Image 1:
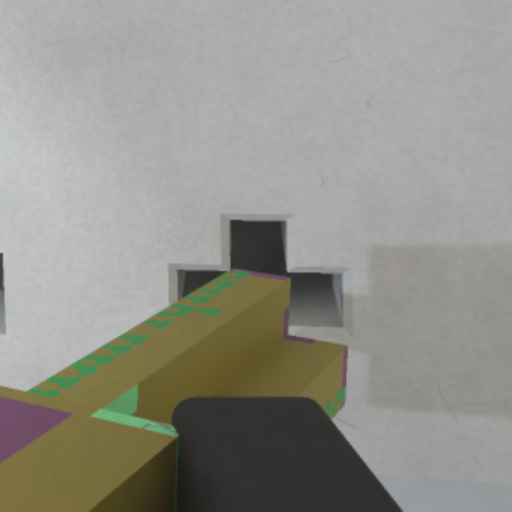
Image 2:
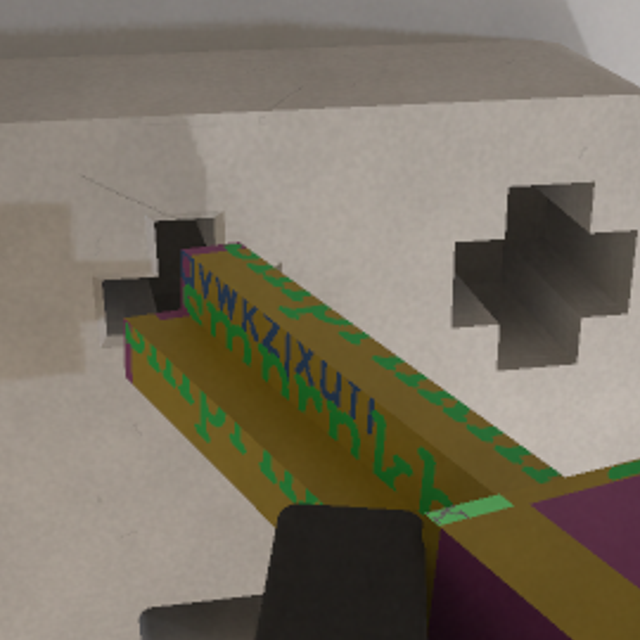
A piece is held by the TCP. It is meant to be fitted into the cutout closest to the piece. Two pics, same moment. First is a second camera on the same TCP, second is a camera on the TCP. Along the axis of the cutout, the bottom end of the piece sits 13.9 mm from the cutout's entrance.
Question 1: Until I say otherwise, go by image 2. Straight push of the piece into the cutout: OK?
No. Swing the piece's back end 16.9° left and 7.9° to the near side, pivoting on its tip. Roll it 3.1° counterclockwise, as seen from its back end. Shift the piece 0.0009 m left and 0.0019 m to the far side. Then push it straight in.
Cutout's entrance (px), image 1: [259, 300]
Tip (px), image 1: [257, 357]
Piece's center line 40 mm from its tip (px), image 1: [99, 486]
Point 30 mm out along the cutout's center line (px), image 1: [264, 395]
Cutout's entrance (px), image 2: [190, 305]
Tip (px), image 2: [209, 333]
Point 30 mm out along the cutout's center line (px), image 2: [229, 420]
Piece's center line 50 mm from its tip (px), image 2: [501, 583]
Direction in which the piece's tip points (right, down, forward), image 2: [-0.52, -0.50, 0.69]
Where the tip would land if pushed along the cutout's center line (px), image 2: [193, 287]
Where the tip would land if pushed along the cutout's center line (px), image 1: [255, 317]

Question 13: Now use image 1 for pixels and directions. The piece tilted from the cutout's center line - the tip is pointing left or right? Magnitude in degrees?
Right, 18.2°

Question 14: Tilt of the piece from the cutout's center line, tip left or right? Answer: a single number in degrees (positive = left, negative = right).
-18.2
